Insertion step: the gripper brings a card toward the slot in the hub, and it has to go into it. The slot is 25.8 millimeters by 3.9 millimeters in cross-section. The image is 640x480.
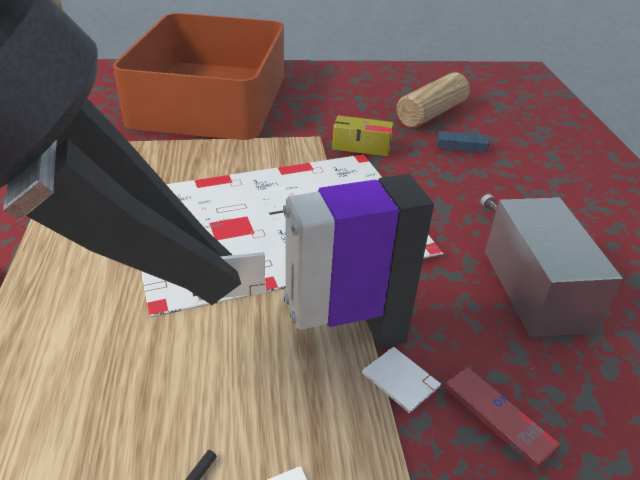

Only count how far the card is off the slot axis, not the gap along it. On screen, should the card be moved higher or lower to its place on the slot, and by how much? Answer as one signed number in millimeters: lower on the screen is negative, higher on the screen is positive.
-7 mm
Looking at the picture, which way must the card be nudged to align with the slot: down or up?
Down
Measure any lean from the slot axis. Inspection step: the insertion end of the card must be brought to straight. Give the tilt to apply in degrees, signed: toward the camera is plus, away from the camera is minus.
-4°
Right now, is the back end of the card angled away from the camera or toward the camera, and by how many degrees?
Away from the camera, 4 degrees
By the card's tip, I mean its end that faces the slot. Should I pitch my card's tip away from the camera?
Yes.
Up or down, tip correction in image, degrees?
Up 4°
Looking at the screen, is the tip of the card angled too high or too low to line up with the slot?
Too low
